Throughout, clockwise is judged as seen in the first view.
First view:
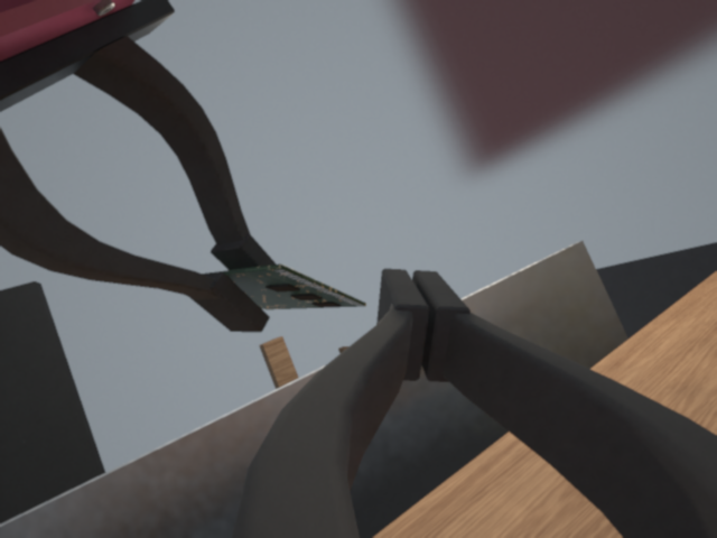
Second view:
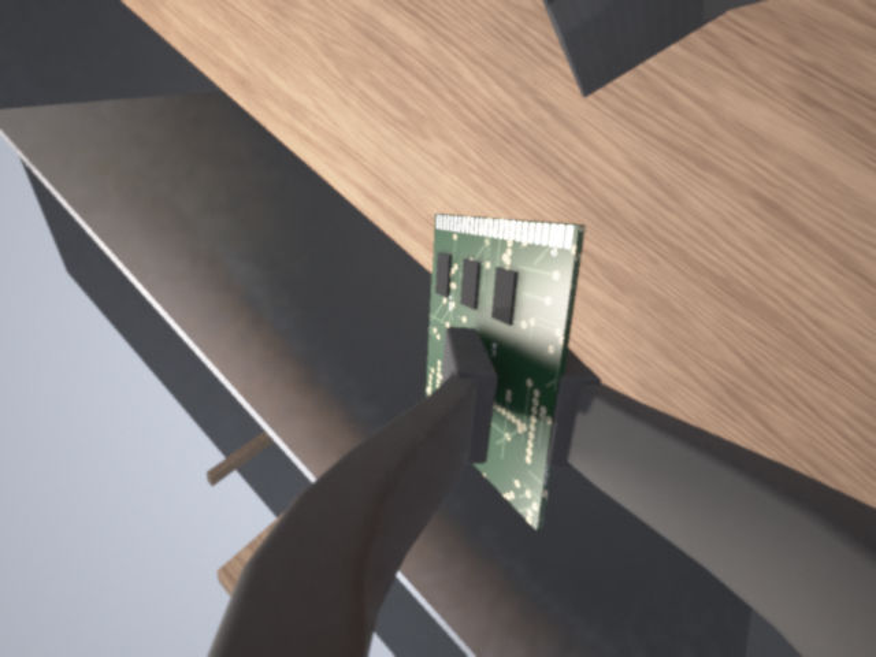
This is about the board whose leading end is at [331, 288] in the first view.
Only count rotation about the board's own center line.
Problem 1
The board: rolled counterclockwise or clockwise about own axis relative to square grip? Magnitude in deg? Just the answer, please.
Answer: Counterclockwise, 24°
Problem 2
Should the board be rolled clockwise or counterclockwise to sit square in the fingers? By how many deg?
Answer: Clockwise, 24°
